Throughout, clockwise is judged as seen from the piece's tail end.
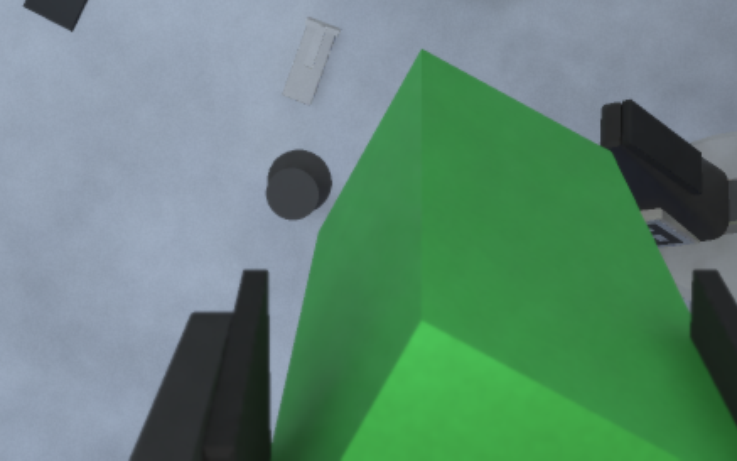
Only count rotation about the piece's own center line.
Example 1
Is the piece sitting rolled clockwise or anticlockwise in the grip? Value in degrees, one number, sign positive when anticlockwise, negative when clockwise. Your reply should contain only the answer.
-28.7
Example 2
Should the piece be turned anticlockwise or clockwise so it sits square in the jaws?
anticlockwise
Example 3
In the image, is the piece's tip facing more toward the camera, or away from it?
away
